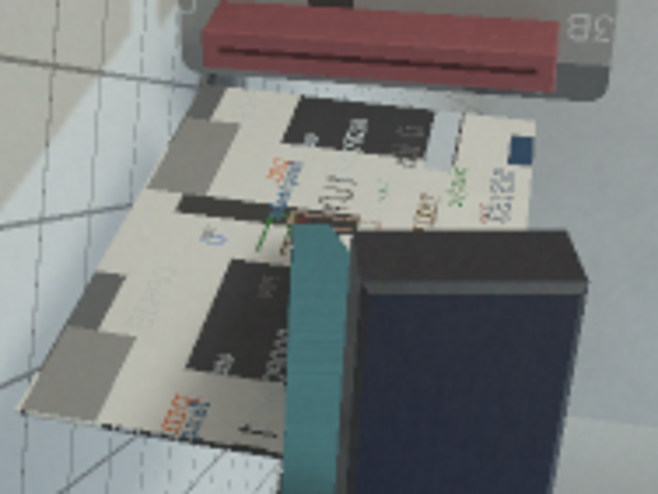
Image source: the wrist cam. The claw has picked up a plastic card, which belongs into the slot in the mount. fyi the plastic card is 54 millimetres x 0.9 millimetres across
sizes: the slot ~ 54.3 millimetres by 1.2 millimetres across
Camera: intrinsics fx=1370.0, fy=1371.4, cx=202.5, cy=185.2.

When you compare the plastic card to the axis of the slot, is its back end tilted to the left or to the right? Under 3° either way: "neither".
neither
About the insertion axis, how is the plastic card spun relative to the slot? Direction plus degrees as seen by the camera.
CW 2°
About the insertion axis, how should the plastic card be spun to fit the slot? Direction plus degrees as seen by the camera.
CCW 2°
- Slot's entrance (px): [373, 61]
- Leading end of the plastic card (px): [365, 104]
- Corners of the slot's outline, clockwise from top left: [224, 47], [530, 68], [529, 75], [224, 53]
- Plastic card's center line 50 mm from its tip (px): [309, 272]
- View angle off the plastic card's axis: 27°
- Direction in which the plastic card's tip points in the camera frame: [0.25, -0.49, 0.84]
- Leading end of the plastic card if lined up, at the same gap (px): [360, 99]
